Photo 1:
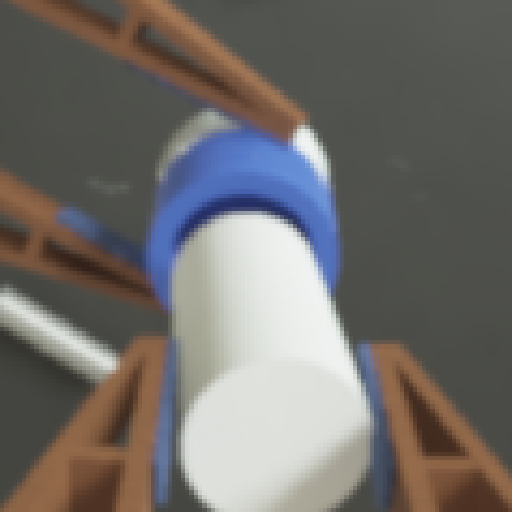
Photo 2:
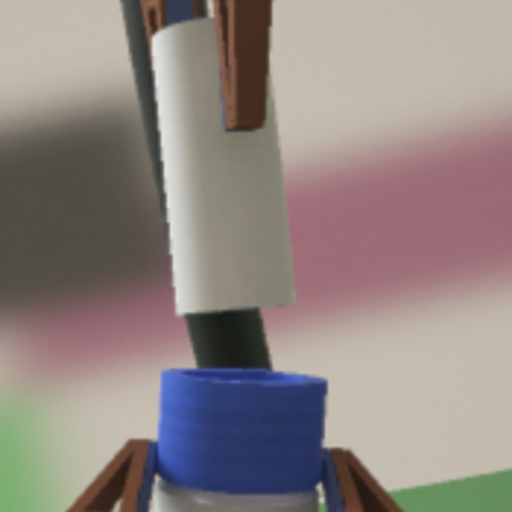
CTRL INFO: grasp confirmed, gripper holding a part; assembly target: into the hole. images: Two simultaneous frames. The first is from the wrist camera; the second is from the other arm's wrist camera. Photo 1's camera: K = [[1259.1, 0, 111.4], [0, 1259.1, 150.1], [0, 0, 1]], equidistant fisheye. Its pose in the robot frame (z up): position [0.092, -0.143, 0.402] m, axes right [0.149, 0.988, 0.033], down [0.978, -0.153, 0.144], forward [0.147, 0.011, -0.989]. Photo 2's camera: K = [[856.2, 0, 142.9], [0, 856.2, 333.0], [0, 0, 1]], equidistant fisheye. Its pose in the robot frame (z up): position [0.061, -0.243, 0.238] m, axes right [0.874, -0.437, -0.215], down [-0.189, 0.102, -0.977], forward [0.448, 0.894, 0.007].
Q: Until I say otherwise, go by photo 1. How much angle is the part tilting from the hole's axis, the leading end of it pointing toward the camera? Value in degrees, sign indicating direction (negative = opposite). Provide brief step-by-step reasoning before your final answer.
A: Leading end at (243, 282)
30 mm back along its center line: (264, 377)
If it were straight, that would be at (244, 405)
The difference has a component of 25.9 px toward the camera
At about 7.43 px/mm, that's 25.9 / 7.43 = 3.5 mm
Its rear end leans asin(3.5 / 30) = 7° that way, so its leading end points away from the camera
Final answer: -7
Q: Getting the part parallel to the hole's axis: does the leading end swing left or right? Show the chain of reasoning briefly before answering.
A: Leading end at (243, 282)
30 mm back along its center line: (264, 377)
If it were straight, that would be at (244, 405)
The difference has a component of 19.7 px right
At about 8.85 px/mm, that's 19.7 / 8.85 = 2.2 mm
Its rear end leans asin(2.2 / 30) = 4° that way, so its leading end points left
Final answer: right
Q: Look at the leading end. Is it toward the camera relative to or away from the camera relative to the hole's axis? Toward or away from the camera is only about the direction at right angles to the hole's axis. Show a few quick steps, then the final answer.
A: Photo 1: leading end at (243, 282), hole at (243, 260)
Photo 2: leading end at (236, 309), hole at (244, 375)
Let g be the gap along the axis, d the offset away from photo 1's camera, and s the offset to the right in photo 1
s ≈ 0.1 mm
In photo 1 it looks 3.1 mm out along the axis: 0.45 g + 0.89 d = 3.1
In photo 2 it looks 10.7 mm out along the axis: 1.0 g + 0.04 d + 0.07 s = 10.7
Solving: g = 10.8 mm, d = -2.0 mm
Final answer: toward
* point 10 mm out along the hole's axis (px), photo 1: (243, 293)
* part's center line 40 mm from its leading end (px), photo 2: (212, 70)
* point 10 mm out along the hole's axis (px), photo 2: (247, 314)
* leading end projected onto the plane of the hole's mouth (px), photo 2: (233, 375)
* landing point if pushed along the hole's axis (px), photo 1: (243, 247)
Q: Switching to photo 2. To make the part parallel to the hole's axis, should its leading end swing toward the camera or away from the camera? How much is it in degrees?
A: away, 1°
